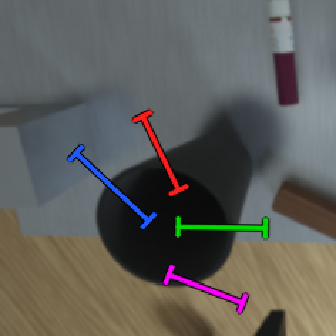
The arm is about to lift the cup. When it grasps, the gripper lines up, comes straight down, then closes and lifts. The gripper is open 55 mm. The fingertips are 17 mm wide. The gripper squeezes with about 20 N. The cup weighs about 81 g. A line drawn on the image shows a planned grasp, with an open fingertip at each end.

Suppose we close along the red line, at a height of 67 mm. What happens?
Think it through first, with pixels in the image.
Open fingertips: [142, 116] and [178, 190]
Way in: clear.
The fingers overlap it by 38 mm from their tips.
Width at the pads: 10 mm
Once gripped, the pads press on it about 15° from head-on.
Weight: about 81 g
Center of mass: [197, 190], 38 mm horizontally from the middle of where it's gripped
The pads can hold that.
Answer: It's held firmly, and lifts cleanly.
